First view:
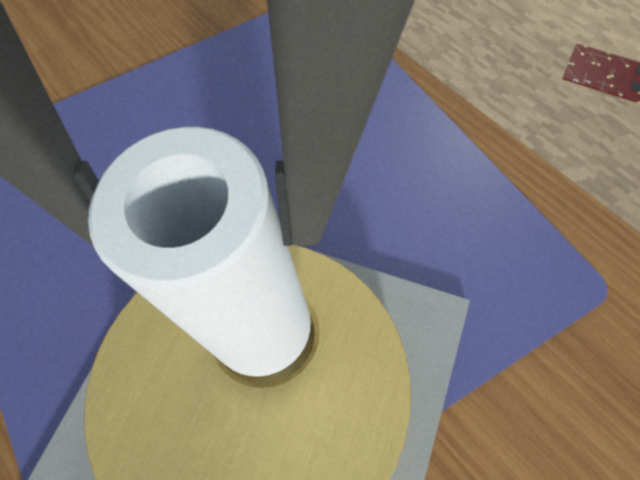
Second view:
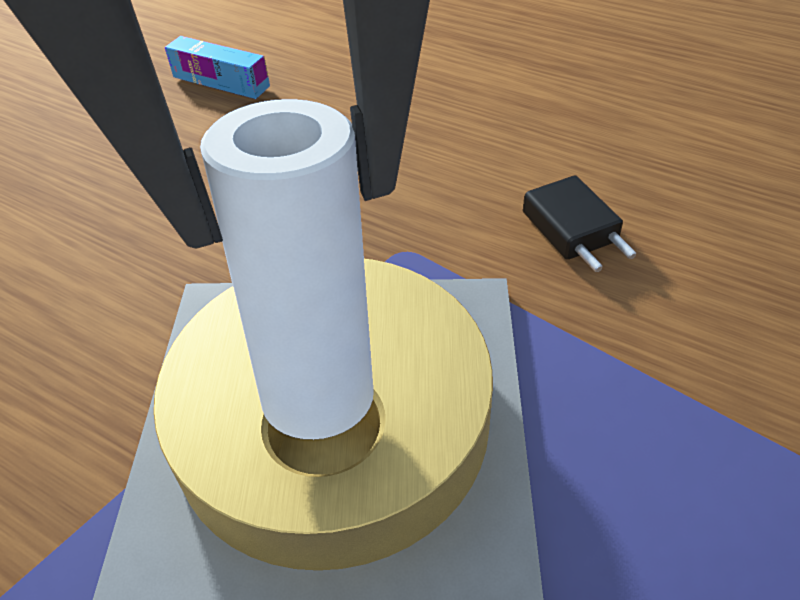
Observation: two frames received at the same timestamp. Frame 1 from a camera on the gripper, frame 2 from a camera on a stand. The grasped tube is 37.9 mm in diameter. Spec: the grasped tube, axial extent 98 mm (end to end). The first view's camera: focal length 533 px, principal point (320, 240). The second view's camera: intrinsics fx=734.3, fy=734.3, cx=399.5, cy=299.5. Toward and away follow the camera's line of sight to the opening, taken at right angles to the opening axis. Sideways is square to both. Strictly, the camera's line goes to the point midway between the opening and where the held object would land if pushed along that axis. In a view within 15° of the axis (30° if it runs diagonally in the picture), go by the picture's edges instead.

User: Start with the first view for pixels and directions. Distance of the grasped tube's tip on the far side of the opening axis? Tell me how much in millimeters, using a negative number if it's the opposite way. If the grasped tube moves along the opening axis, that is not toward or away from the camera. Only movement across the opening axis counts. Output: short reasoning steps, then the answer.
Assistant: The first view: lower end at (259, 324), opening at (265, 332)
The second view: lower end at (317, 393), opening at (323, 420)
Let g be the gap along the axis, d the offset away from the first view's camera, and s the offset to the right in the first view
s ≈ -0.7 mm
In the first view it looks 3.5 mm out along the axis: 0.34 g + 0.94 d = 3.5
In the second view it looks 9.4 mm out along the axis: 0.56 g - 0.73 d - 0.38 s = 9.4
Solving: g = 14.4 mm, d = -1.5 mm
Final answer: -1.5

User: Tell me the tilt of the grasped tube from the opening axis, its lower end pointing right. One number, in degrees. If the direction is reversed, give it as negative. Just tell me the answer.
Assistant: +4

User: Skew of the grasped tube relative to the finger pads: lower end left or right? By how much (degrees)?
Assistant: 4° right

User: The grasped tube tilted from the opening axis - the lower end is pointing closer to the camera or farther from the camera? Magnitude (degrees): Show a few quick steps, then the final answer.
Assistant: If it were straight, the grasped tube would be seen about 21° from end-on
It's seen about 18° from end-on
Its top leans 21 - 18 = 3° closer to the camera, so its lower end points farther from the camera
Final answer: 3° farther
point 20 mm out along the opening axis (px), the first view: (258, 315)
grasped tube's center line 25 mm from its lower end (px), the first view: (246, 304)
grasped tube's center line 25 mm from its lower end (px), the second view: (309, 341)
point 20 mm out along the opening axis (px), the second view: (316, 387)
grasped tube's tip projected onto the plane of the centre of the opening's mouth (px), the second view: (322, 417)
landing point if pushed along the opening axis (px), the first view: (264, 336)
